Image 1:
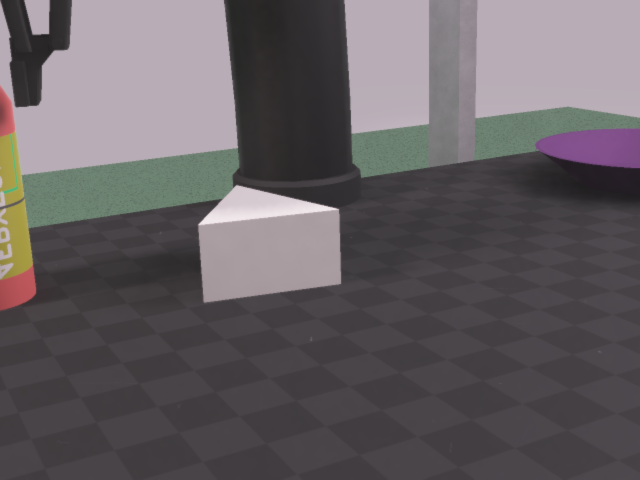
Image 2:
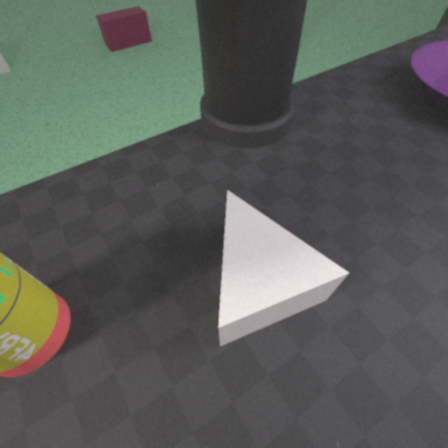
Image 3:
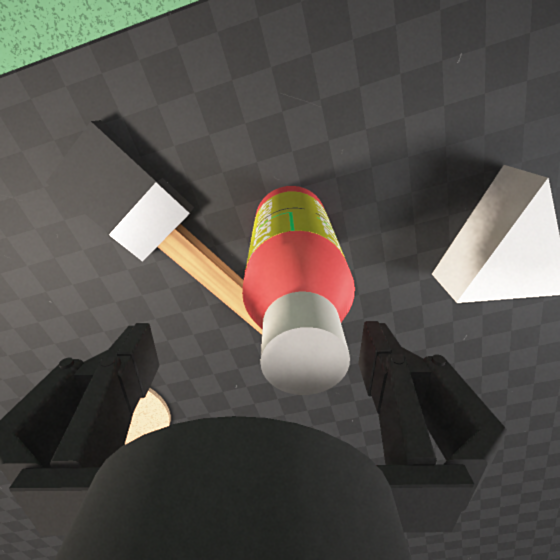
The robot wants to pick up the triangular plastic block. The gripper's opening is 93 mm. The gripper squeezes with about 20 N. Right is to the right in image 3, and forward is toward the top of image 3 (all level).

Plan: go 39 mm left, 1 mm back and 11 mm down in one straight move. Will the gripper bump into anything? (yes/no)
yes
